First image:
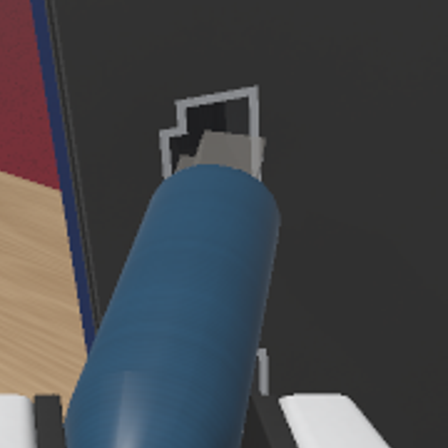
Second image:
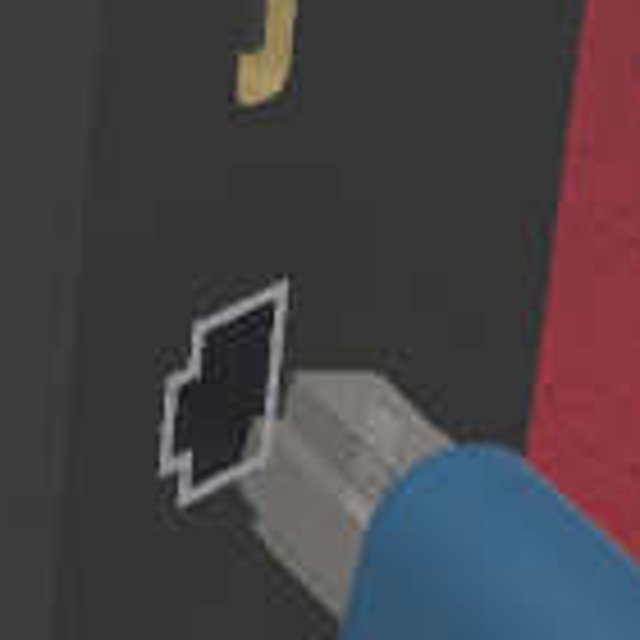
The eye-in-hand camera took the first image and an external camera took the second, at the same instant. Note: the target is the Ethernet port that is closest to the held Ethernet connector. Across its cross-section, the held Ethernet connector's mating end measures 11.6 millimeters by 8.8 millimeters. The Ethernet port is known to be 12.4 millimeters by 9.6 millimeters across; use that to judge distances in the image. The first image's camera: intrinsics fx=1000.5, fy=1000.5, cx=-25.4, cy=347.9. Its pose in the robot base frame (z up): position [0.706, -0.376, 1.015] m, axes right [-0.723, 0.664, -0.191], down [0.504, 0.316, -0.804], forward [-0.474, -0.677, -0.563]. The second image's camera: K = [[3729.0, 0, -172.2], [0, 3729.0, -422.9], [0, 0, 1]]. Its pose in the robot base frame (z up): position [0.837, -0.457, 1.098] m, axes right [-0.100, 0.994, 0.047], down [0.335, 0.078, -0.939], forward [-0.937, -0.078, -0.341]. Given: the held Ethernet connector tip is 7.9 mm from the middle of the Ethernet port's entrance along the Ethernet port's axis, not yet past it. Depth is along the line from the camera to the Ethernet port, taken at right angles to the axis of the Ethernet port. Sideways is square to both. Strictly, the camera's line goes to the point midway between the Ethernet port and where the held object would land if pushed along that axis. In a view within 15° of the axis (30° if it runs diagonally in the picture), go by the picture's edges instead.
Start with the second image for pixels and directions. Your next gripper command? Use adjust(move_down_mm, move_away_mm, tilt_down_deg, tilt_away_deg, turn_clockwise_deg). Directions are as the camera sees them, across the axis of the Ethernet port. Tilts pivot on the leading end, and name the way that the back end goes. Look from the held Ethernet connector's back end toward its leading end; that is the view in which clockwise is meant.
adjust(-0.5, 0.5, -10, 16, -11)
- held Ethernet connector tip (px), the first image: (227, 180)
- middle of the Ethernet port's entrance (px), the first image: (219, 150)
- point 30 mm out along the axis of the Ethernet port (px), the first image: (284, 279)
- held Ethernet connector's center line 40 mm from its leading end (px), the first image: (167, 392)
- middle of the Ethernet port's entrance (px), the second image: (232, 393)
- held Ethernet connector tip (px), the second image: (313, 449)
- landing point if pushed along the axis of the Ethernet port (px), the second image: (225, 398)
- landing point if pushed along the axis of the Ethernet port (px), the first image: (213, 152)
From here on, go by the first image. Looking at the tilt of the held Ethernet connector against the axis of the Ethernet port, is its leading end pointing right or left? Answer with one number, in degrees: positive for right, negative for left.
17
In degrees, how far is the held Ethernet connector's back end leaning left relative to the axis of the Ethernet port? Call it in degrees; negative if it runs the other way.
17
